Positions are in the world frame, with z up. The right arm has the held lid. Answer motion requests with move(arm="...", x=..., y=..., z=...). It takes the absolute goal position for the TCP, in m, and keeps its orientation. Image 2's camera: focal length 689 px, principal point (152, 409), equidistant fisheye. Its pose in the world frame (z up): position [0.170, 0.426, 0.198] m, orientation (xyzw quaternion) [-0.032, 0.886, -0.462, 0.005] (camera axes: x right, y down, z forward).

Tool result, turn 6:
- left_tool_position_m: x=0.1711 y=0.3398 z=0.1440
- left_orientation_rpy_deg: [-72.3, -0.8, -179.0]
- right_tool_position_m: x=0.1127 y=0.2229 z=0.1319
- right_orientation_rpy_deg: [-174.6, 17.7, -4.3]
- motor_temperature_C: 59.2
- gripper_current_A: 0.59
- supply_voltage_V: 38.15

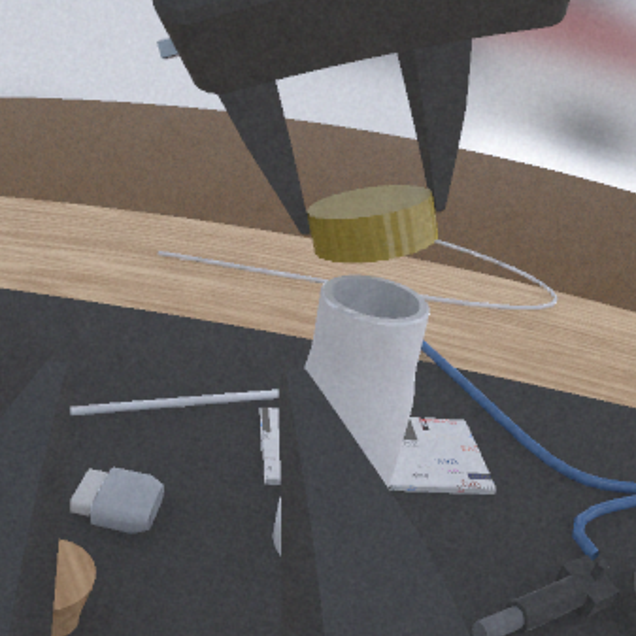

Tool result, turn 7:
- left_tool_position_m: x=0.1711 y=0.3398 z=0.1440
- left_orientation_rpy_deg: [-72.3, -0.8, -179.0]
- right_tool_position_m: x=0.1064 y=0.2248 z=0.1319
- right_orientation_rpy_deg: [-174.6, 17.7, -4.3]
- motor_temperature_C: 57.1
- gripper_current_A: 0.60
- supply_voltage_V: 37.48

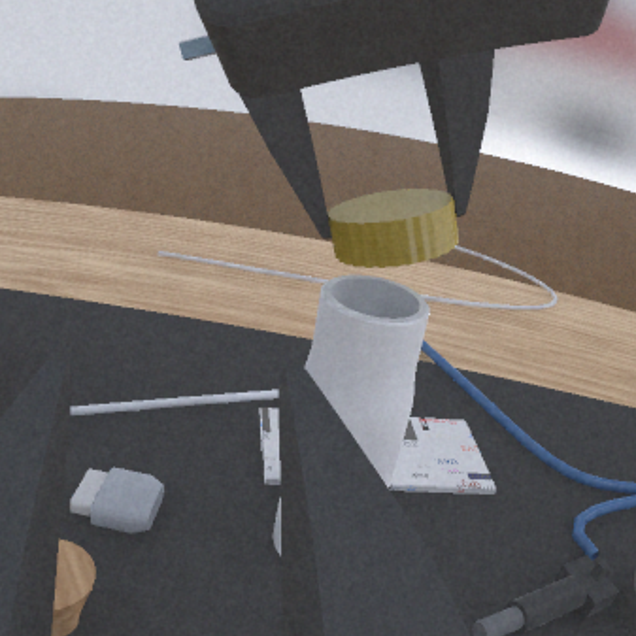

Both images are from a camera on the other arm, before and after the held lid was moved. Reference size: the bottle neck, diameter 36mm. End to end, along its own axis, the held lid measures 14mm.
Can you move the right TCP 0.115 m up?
move(arm="right", x=0.1064, y=0.2248, z=0.2469)
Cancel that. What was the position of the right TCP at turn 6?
x=0.1127 y=0.2229 z=0.1319
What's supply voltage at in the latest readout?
37.48 V
